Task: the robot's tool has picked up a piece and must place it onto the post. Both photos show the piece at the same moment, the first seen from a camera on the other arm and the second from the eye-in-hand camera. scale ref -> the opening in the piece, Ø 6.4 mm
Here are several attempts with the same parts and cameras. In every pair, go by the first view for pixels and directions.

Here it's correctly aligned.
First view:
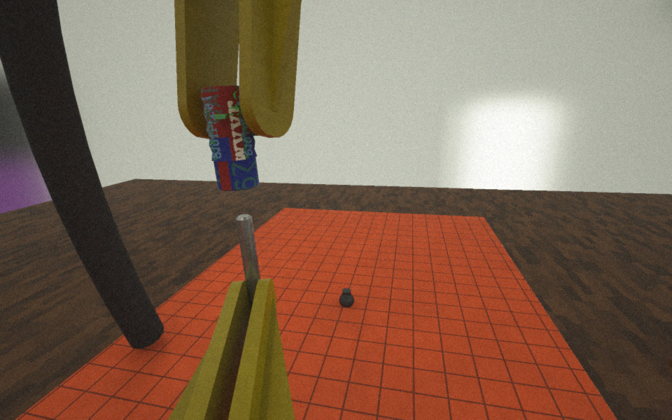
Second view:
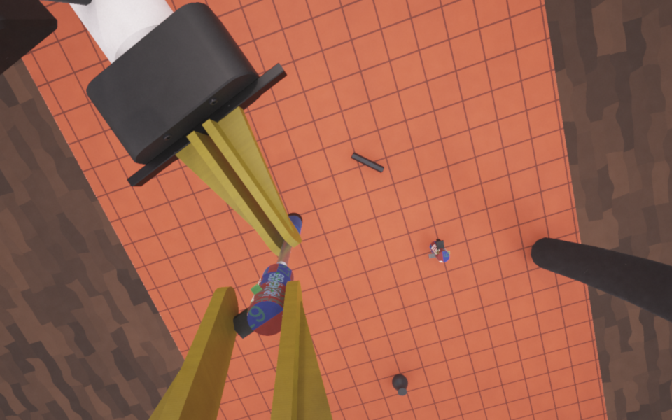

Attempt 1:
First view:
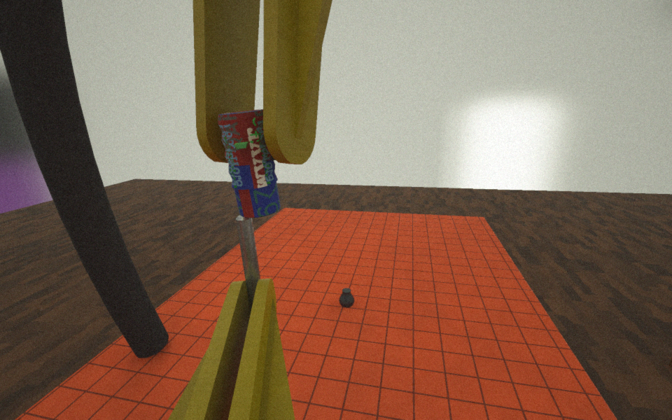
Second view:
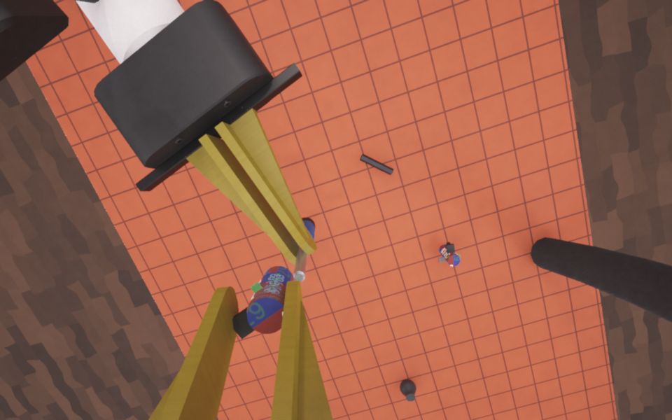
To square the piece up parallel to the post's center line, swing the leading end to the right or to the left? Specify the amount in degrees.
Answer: 3 degrees left
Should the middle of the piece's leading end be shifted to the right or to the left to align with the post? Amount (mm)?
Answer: 6 mm left
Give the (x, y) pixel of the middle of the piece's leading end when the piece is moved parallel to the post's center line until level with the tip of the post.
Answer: (261, 218)
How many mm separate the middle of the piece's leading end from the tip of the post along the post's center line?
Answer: 3 mm
